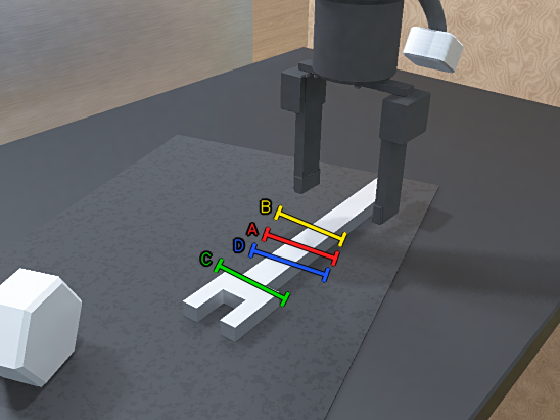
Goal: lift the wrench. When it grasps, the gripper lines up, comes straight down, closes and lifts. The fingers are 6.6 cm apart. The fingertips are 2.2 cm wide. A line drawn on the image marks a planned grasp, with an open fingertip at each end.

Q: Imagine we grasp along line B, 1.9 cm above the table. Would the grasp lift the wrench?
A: No.
